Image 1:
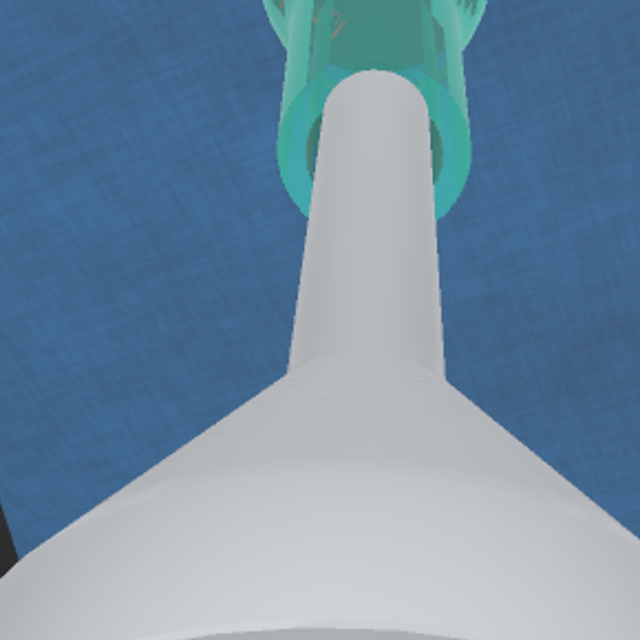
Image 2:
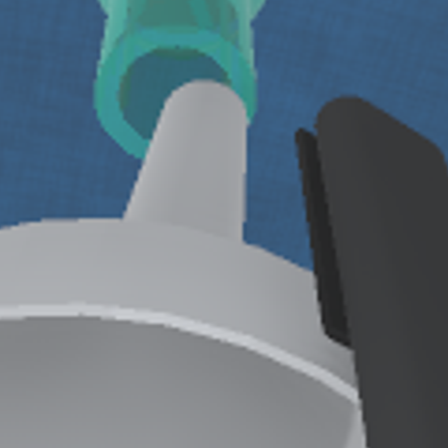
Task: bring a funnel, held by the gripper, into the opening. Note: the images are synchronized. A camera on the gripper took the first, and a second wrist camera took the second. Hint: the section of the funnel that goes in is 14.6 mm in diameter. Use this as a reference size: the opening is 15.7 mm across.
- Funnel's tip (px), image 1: (375, 119)
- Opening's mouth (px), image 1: (374, 156)
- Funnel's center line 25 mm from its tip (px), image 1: (370, 264)
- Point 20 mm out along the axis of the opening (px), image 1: (374, 251)
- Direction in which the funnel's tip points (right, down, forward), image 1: [0.02, -0.80, 0.60]
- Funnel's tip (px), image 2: (204, 119)
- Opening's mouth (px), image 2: (175, 97)
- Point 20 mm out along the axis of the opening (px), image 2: (172, 173)
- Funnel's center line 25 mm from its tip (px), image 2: (187, 206)
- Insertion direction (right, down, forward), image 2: [0.00, -0.72, 0.70]
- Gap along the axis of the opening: 1.0 mm
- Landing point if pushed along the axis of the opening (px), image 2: (204, 116)
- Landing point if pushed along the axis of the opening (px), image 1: (375, 114)

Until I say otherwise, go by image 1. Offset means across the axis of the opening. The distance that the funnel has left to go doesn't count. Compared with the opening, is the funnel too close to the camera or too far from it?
Too close

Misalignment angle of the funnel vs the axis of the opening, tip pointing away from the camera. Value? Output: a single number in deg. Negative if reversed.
-6

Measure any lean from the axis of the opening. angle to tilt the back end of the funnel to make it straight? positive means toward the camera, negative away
+6°

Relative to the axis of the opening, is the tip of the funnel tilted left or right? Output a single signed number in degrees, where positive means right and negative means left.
1

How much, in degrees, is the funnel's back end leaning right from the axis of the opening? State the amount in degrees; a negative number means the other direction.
-1
